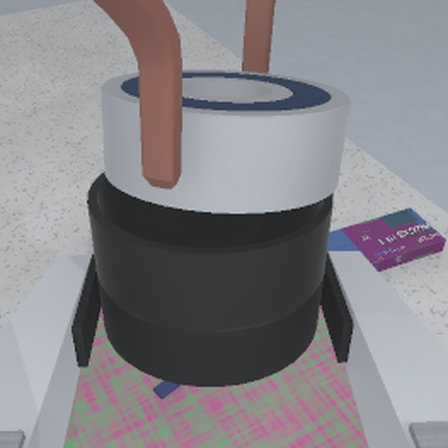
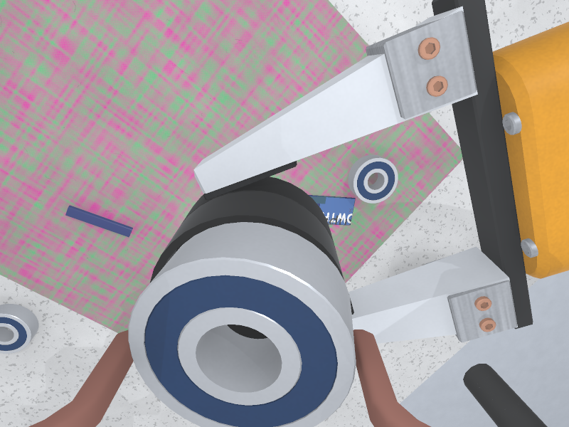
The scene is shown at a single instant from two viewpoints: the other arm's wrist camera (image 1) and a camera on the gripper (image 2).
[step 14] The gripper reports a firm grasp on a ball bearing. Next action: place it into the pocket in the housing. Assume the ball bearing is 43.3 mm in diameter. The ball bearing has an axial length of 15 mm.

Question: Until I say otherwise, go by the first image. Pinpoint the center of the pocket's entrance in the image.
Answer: (210, 189)

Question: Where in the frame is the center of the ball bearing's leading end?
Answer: (221, 170)

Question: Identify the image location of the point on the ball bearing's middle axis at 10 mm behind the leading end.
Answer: (224, 116)

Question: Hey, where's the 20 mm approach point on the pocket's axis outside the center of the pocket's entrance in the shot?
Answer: (210, 87)

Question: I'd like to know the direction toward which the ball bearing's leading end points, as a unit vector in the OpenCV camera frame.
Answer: [-0.05, 0.89, 0.46]

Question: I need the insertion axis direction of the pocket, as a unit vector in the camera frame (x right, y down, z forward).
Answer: [0.00, 0.83, 0.55]

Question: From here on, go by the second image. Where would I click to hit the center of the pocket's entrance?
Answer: (248, 305)

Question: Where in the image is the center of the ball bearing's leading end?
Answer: (254, 309)

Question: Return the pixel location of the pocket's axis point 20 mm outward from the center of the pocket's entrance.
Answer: (238, 371)

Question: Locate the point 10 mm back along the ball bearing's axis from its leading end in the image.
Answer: (244, 341)

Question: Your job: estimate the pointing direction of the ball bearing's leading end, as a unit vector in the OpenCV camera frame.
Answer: [0.12, -0.38, 0.92]

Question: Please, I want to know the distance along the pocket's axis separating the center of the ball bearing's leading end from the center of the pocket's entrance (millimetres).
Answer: 5.3 mm

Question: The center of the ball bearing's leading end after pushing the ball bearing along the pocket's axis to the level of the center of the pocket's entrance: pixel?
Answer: (255, 295)

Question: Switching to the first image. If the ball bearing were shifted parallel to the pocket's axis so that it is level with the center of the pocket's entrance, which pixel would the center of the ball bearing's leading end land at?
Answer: (221, 195)

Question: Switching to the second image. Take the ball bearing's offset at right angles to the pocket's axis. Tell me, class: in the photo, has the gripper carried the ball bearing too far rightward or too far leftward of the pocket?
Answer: It has carried it too far rightward.

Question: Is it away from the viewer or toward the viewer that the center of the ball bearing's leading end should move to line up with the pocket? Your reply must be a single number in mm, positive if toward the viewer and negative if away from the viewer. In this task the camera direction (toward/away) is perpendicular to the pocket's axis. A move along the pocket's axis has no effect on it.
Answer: -3.2

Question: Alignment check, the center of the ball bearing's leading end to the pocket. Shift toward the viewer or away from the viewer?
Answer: away

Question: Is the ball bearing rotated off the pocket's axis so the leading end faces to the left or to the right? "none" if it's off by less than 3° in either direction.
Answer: right

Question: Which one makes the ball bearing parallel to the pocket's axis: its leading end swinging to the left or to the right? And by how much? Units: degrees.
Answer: left, 7°
